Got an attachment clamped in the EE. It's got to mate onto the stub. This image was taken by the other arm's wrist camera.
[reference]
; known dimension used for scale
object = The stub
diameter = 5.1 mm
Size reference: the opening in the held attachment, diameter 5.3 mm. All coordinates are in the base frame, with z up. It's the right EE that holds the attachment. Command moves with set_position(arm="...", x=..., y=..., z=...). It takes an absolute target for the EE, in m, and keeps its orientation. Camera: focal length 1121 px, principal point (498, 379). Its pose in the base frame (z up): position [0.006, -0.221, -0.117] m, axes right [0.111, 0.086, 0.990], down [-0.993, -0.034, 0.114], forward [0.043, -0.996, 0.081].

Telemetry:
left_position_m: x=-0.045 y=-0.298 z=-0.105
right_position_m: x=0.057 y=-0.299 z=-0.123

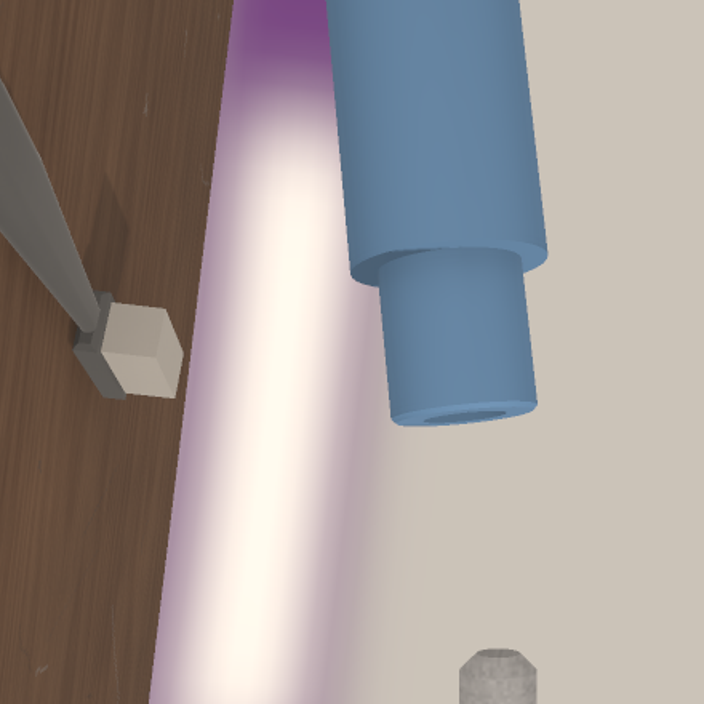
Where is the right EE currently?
x=0.057 y=-0.299 z=-0.123
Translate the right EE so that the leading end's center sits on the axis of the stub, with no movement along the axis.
set_position(arm="right", x=0.057, y=-0.302, z=-0.121)
